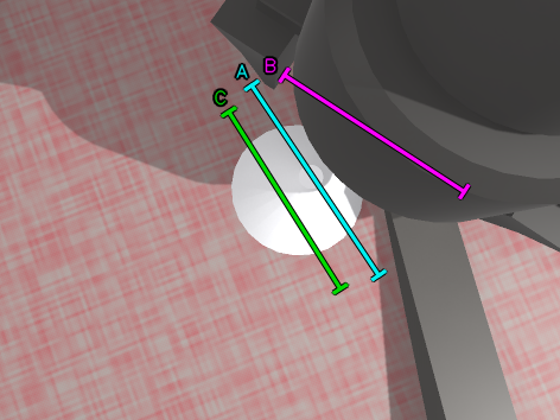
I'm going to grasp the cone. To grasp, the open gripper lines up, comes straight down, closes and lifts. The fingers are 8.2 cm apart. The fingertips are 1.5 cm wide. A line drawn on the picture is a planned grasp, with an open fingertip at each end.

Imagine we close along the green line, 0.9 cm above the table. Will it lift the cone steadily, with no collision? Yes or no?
No
